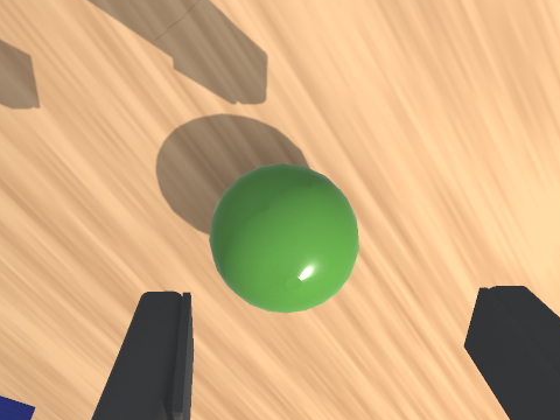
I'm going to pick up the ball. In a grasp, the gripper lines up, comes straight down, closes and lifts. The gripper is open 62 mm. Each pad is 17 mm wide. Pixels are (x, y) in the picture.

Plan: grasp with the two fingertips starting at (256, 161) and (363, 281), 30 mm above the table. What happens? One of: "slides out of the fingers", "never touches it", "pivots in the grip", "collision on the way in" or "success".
success
